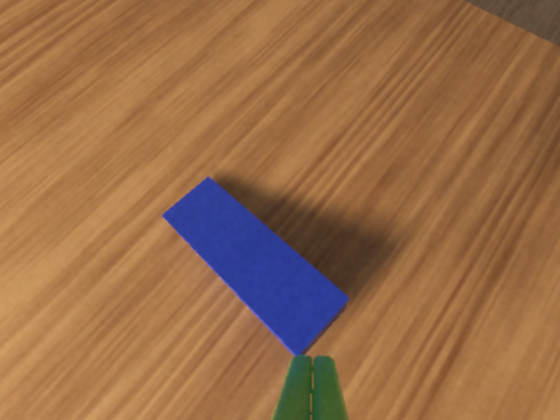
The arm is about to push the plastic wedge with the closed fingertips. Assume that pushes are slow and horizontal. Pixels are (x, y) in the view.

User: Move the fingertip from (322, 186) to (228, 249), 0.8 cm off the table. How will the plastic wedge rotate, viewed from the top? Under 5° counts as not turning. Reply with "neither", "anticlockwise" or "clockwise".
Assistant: anticlockwise
